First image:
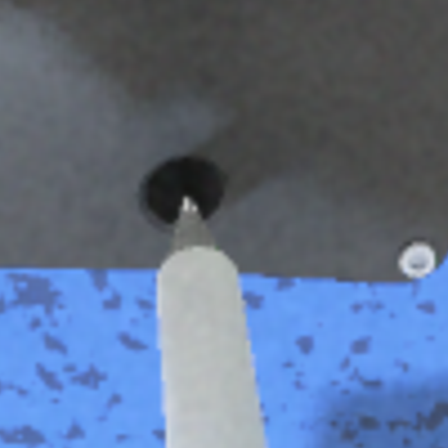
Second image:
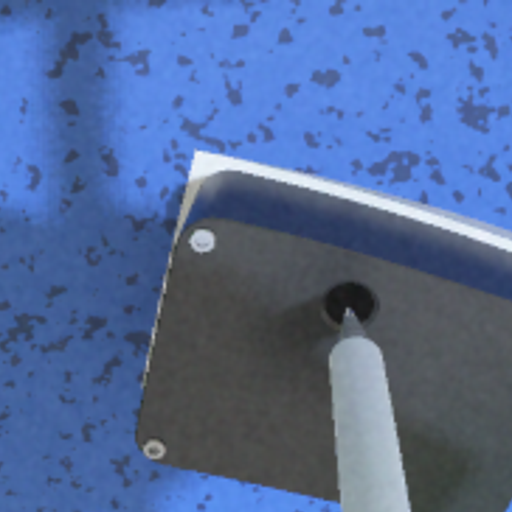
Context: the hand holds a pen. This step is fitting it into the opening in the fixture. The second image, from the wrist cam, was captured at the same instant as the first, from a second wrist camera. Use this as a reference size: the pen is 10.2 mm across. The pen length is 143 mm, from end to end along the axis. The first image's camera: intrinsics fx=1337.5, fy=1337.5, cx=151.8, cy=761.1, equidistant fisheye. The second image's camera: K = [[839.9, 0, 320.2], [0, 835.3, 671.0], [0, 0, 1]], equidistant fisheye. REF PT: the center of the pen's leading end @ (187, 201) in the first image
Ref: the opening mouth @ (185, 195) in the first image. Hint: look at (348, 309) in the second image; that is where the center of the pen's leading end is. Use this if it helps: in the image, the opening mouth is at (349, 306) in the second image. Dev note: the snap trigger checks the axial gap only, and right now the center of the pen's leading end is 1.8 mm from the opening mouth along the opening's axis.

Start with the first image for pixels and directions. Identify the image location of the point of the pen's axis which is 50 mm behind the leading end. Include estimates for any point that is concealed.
(212, 406)

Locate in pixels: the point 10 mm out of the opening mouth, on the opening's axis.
(190, 228)

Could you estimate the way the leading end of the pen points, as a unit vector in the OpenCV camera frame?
[-0.03, -0.77, 0.64]

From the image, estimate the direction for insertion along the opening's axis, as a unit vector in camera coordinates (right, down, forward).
[-0.05, -0.77, 0.64]

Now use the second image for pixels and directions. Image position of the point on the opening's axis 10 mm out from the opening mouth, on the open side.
(351, 326)

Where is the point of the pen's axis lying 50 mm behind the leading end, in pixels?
(365, 435)

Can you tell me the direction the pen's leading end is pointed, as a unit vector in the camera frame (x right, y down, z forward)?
[-0.03, -0.77, 0.64]

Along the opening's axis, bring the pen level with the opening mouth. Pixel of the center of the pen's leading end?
(348, 306)

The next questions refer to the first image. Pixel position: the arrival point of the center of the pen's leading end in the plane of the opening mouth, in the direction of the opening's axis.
(186, 195)

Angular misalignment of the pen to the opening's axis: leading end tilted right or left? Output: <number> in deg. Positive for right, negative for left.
1.3

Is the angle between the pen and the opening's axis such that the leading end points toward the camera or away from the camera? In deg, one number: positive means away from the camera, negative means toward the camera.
0.3

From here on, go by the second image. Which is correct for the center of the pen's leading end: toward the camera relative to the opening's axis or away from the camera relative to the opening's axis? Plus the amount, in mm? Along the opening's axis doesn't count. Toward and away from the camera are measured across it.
0 mm
